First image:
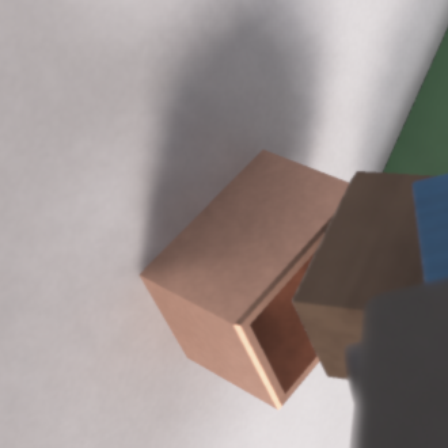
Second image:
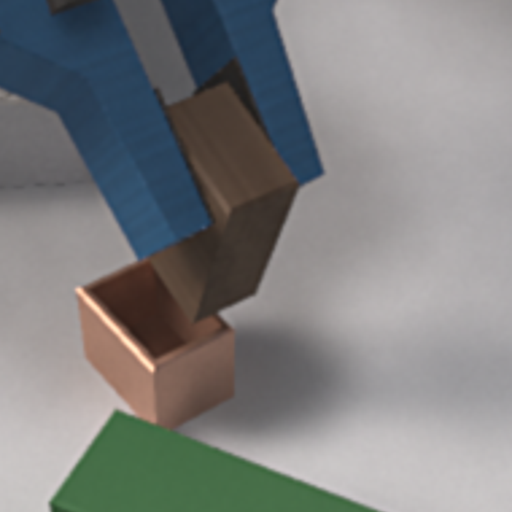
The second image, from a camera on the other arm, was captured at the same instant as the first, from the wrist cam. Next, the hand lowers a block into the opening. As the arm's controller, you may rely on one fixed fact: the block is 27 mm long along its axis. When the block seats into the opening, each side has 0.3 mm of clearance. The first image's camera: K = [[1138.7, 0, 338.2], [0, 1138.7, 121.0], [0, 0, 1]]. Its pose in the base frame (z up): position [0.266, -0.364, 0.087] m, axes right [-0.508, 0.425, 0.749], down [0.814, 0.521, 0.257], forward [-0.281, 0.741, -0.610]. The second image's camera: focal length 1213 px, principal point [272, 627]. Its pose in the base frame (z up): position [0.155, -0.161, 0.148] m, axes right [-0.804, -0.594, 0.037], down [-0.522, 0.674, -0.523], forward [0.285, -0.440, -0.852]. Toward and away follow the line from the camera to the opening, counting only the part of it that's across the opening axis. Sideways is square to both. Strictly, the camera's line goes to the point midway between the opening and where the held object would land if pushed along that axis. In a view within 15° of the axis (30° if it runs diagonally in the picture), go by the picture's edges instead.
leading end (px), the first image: [337, 271]
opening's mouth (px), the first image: [321, 299]
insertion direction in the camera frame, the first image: [-0.75, -0.26, 0.61]
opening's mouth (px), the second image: [154, 307]
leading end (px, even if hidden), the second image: [192, 265]
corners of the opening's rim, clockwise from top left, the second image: [88, 289], [154, 257], [222, 326], [155, 360]
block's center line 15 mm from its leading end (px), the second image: [211, 204]
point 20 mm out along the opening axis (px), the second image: [148, 199]
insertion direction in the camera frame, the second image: [-0.04, 0.52, 0.85]
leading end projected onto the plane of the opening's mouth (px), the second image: [192, 289]
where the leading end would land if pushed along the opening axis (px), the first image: [303, 256]
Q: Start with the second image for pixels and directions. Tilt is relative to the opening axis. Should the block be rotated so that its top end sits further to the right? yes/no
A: no
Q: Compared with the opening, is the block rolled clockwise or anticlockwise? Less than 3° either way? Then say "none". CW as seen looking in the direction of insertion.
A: none
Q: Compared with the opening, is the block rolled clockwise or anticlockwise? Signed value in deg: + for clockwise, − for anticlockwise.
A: +1.0
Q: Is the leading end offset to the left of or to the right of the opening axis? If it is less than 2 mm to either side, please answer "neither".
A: right
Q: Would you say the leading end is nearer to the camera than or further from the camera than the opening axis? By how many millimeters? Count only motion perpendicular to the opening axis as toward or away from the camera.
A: further, 4 mm
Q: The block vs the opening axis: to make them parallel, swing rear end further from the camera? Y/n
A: yes
